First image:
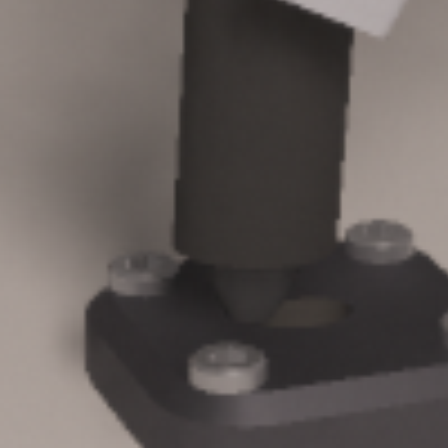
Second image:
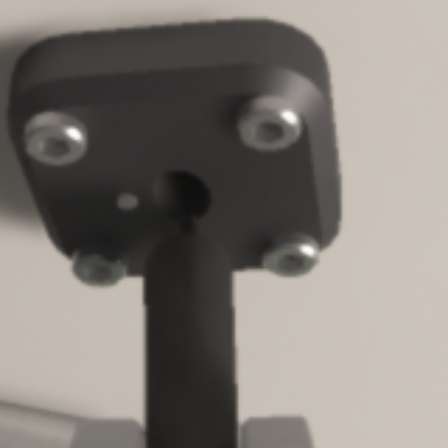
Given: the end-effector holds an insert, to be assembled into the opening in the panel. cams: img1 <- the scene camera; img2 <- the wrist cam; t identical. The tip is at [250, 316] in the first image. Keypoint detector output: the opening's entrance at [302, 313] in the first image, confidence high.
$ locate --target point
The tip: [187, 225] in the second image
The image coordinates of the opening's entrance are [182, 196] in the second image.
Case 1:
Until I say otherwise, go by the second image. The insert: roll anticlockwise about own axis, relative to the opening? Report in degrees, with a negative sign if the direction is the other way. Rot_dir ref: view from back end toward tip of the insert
-9
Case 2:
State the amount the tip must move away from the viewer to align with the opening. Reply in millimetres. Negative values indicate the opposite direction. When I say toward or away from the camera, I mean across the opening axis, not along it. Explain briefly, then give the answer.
The second image: tip at [187, 225], opening at [182, 196]
The first image: tip at [250, 316], opening at [302, 313]
Let g be the gap along the axis, d the offset away from the second image's camera, and s the offset to the right in the second image
s ≈ 0.7 mm
In the second image it looks 2.9 mm out along the axis: 0.8 g + 0.6 d = 2.9
In the first image it looks -4.3 mm across the axis (right is positive): -0.98 d + 0.18 s = -4.3
Solving: g = 0.2 mm, d = 4.5 mm
=> -4.5
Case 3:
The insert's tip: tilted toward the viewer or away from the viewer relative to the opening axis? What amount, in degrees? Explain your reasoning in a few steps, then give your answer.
Tip at [187, 225]
20 mm back along its center line: [190, 385]
If it were straight, that would be at [178, 390]
The difference has a component of 5.2 px toward the viewer
At about 5.16 px/mm, that's 5.2 / 5.16 = 1.0 mm
Its back end leans asin(1.0 / 20) = 3° that way, so its tip points away from the viewer
=> away, 3°
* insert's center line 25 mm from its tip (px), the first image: [269, 29]
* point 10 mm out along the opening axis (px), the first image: [303, 199]
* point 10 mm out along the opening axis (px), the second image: [177, 278]
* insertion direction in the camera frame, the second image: [0.06, -0.89, 0.44]
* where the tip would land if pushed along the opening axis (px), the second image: [187, 223]
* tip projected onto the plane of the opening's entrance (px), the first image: [250, 319]
